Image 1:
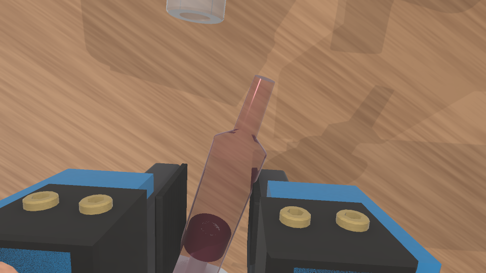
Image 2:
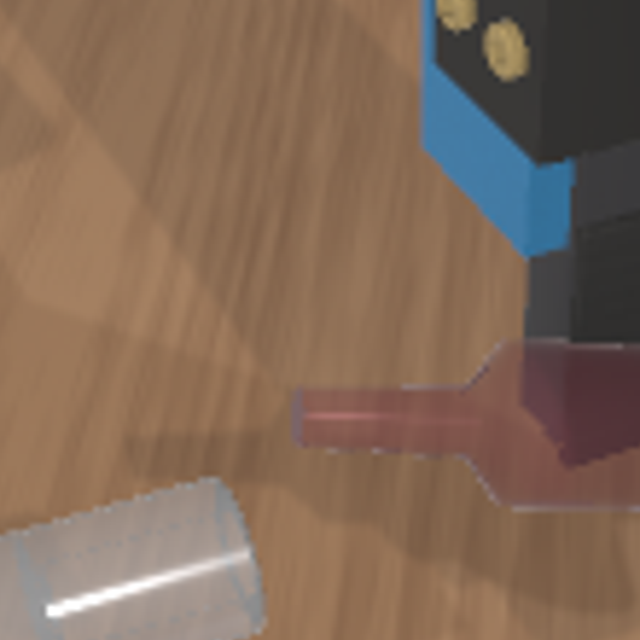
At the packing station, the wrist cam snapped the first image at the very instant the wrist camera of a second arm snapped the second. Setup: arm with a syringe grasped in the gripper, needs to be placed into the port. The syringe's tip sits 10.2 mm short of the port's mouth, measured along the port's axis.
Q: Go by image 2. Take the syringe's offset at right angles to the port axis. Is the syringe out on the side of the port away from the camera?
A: Yes
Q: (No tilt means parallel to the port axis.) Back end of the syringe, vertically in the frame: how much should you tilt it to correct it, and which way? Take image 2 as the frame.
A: 16°, up
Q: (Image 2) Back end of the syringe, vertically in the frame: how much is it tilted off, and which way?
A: 16°, down
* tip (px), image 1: (265, 78)
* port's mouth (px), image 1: (195, 17)
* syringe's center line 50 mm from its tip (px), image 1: (203, 247)
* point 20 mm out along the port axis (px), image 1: (186, 115)
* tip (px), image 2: (297, 417)
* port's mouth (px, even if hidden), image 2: (239, 554)
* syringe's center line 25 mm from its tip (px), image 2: (601, 426)
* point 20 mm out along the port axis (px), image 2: (498, 480)
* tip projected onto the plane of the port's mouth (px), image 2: (172, 451)
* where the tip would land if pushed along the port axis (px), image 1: (271, 29)
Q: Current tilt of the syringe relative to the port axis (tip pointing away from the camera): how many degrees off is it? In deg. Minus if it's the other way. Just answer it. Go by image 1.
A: -12
